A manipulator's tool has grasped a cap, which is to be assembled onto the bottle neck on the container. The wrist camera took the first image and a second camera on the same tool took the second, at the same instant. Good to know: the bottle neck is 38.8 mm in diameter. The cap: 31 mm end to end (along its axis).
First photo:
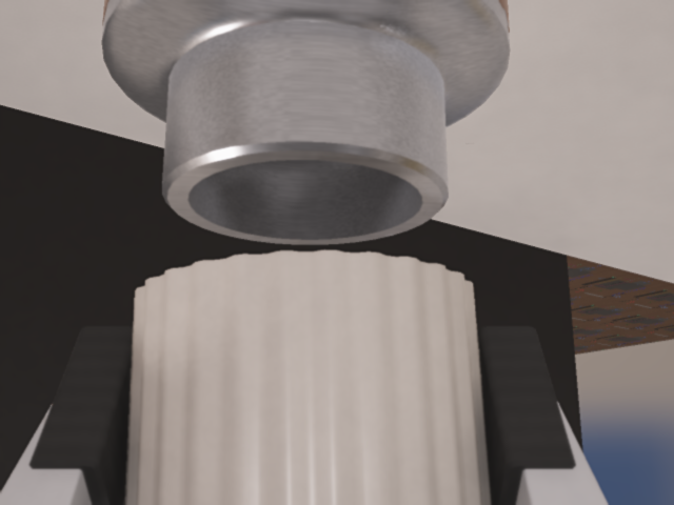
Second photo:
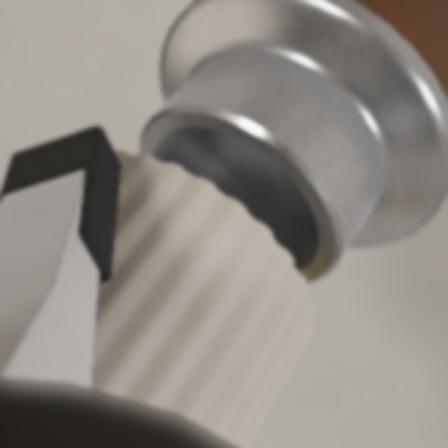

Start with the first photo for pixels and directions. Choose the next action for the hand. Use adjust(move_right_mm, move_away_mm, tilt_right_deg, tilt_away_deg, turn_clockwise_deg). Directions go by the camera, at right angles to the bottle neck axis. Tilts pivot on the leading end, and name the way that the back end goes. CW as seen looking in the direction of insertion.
adjust(-0.1, -0.6, -2, 1, 0)
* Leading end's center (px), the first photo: (305, 300)
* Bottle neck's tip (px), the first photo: (306, 205)
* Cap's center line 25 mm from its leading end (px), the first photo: (309, 496)
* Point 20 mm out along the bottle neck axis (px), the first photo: (304, 350)
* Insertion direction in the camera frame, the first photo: [0.00, -0.96, 0.28]
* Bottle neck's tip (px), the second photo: (231, 205)
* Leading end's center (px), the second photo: (183, 260)
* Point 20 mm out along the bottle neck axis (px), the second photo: (161, 291)
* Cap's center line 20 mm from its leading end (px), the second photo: (108, 360)
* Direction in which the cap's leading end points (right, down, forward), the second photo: [0.55, -0.67, 0.51]
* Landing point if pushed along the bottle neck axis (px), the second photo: (228, 204)
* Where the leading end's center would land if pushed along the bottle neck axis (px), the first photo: (306, 206)
